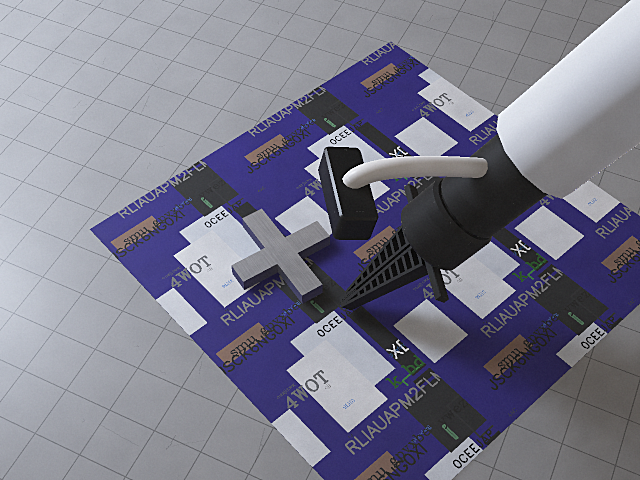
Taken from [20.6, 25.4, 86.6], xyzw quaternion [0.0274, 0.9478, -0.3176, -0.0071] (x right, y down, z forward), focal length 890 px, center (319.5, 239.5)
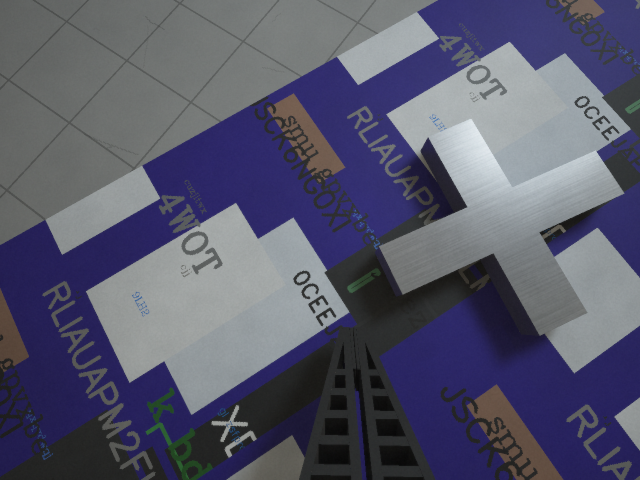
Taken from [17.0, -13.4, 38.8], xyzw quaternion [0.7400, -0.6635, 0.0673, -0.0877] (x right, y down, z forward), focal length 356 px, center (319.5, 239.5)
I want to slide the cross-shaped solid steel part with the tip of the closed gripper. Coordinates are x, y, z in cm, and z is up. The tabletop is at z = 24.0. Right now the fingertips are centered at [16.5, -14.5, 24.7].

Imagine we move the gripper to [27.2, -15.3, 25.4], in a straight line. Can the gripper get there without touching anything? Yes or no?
No
